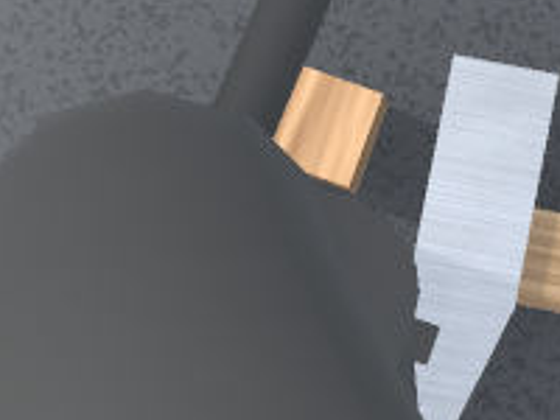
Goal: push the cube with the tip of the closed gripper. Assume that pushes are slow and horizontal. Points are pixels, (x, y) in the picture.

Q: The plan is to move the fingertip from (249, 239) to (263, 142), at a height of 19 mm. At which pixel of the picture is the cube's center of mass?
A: (323, 128)

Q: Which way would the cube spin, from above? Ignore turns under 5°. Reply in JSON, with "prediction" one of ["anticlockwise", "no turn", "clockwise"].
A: {"prediction": "clockwise"}
